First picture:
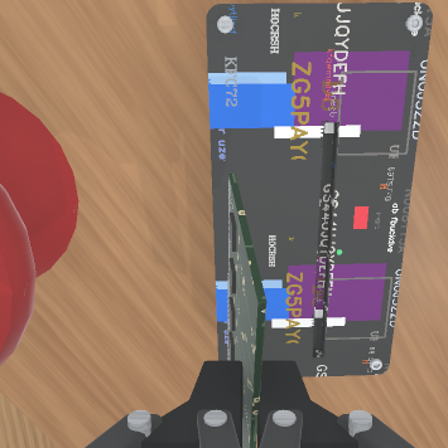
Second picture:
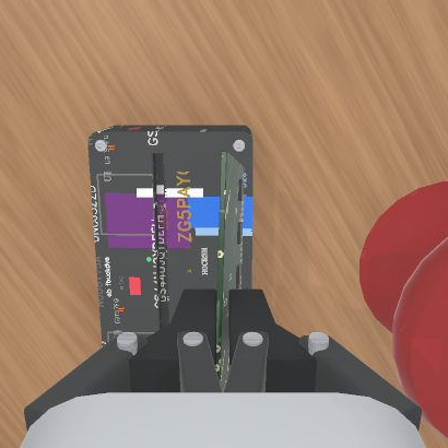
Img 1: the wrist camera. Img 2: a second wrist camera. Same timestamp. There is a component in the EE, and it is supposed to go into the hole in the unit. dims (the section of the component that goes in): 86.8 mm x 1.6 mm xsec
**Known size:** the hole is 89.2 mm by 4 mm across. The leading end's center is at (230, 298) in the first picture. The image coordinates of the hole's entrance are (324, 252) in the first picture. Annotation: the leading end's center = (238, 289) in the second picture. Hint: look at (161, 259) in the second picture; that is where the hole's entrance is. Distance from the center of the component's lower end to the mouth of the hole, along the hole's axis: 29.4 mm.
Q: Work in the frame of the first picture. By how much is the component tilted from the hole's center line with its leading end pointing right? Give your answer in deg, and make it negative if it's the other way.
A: -3
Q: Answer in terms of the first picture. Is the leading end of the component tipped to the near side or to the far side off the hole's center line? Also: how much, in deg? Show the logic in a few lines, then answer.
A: If it were straight, the component would be seen about 30° from end-on
It's seen about 47° from end-on
Its rear end leans 47 - 30 = 17° to the far side, so its leading end points to the near side
So: Near side, 17°
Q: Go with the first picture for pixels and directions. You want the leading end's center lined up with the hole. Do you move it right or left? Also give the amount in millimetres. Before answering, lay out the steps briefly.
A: Leading end at (230, 298), hole at (324, 252)
Gap along the axis ≈ 29.4 mm
Pushed straight in, it lands at (230, 255)
Its miss has a component of 93.0 px left
Scale that way ≈ 2.89 px/mm
Offset = 93.0 / 2.89 = 32.2 mm
So: Right, 32.2 mm
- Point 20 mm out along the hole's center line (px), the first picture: (335, 279)
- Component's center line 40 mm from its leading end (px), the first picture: (251, 419)
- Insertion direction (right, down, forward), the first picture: [-0.04, -0.40, 0.91]
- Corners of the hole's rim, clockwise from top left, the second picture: (152, 153), (162, 153), (169, 354), (160, 353)
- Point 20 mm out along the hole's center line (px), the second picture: (152, 279)
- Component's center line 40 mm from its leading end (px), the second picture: (221, 314)
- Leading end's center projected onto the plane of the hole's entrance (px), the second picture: (239, 258)
